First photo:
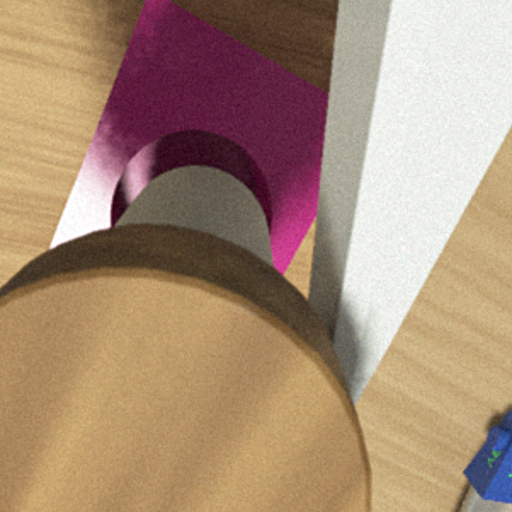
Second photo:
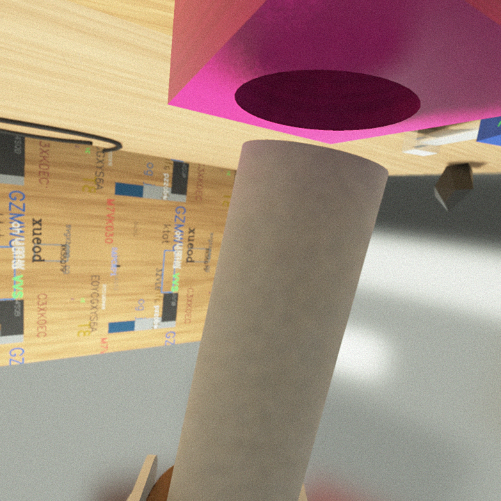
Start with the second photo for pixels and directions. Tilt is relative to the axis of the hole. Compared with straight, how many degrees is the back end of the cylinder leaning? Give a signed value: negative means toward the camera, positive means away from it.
-2°

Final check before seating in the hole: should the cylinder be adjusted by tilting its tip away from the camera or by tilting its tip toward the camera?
It should be adjusted by tilting its tip 2° toward the camera.

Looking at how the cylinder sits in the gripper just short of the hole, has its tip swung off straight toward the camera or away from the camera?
Its tip has swung 2° away from the camera.

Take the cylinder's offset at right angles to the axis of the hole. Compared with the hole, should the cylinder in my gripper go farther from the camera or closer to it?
It should go closer to the camera.

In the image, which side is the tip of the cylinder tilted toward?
Right

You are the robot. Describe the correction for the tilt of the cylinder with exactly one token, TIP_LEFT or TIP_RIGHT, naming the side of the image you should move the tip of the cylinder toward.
TIP_LEFT

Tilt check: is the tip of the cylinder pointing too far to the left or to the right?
right
